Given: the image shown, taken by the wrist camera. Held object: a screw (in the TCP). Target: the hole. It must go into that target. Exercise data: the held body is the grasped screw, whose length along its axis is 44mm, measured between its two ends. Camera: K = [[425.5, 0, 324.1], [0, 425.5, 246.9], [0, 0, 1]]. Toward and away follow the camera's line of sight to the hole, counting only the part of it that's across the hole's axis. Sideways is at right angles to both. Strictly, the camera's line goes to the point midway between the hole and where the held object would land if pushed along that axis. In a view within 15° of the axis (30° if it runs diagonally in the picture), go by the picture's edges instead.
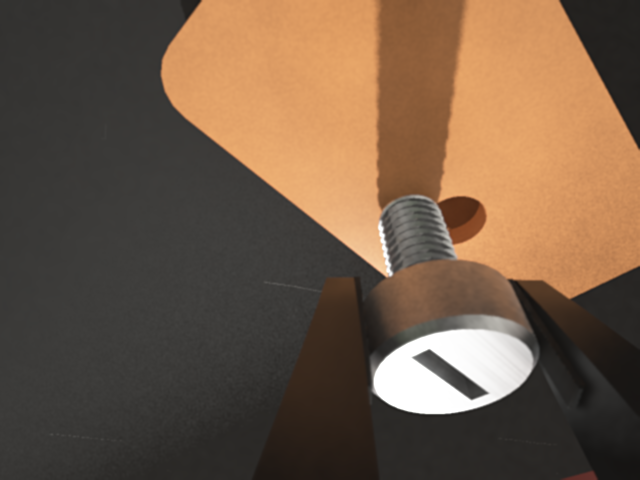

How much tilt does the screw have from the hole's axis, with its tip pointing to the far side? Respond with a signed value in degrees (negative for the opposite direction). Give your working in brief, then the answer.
Tip at (409, 218)
30 mm back along its center line: (434, 312)
If it were straight, that would be at (432, 310)
The difference has a component of 1.8 px to the far side
At about 3.17 px/mm, that's 1.8 / 3.17 = 0.6 mm
Its rear end leans asin(0.6 / 30) = 1° that way, so its tip points to the near side
Answer: -1
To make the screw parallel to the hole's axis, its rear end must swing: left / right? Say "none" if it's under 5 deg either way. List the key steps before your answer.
Tip at (409, 218)
30 mm back along its center line: (434, 312)
If it were straight, that would be at (432, 310)
The difference has a component of 1.8 px right
At about 5.09 px/mm, that's 1.8 / 5.09 = 0.4 mm
Its rear end leans asin(0.4 / 30) = 1° that way, so its tip points left
Answer: none
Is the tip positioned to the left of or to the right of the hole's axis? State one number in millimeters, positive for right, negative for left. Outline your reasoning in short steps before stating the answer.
Tip at (409, 218), hole at (454, 221)
Gap along the axis ≈ 2.3 mm
Pushed straight in, it lands at (407, 212)
Its miss has a component of 42.0 px left
Scale that way ≈ 3.99 px/mm
Offset = 42.0 / 3.99 = 10.5 mm
Answer: -10.5
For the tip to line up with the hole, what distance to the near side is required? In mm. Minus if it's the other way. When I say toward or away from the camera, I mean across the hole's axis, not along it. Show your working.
Tip at (409, 218), hole at (454, 221)
Gap along the axis ≈ 2.3 mm
Pushed straight in, it lands at (407, 212)
Its miss has a component of 22.7 px to the near side
Scale that way ≈ 2.95 px/mm
Offset = 22.7 / 2.95 = 7.7 mm
Answer: -7.7
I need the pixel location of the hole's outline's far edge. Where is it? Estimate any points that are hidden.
(460, 243)
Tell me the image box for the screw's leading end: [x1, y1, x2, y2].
[380, 194, 437, 239]
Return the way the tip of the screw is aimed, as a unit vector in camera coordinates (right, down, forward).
[-0.02, -0.68, 0.74]
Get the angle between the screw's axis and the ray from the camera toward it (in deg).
40 deg
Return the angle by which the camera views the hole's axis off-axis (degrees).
42 deg
